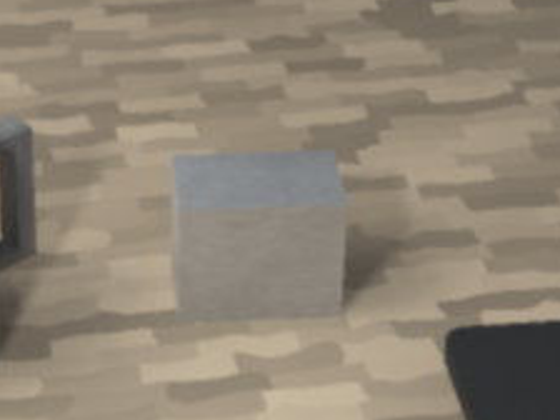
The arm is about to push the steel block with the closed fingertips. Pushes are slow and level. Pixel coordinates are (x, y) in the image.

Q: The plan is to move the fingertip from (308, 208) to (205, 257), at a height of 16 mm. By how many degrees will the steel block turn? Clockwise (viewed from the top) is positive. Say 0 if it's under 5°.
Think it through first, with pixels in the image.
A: In the image, it goes mostly left.
The center of mass is at (256, 236). Projected to the push's height, it's at (255, 260).
The push's line passes above the center of mass.
Pushing left, above the center of mass, turns it counterclockwise.
Answer: -22
